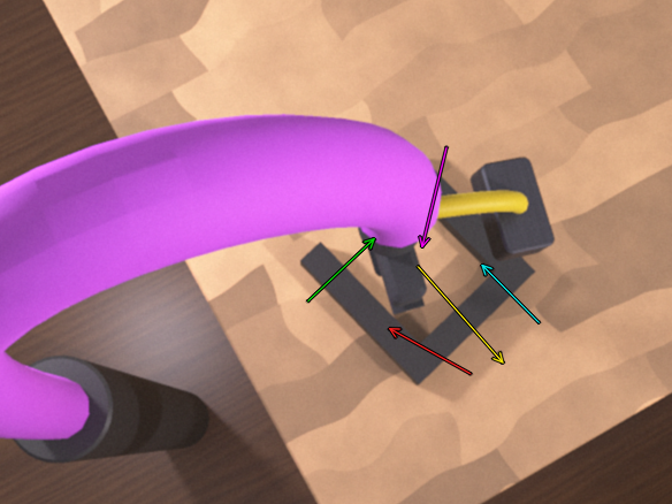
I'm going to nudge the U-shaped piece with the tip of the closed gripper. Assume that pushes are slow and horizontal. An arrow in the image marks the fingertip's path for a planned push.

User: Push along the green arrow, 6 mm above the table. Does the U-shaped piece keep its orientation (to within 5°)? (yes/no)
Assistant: no
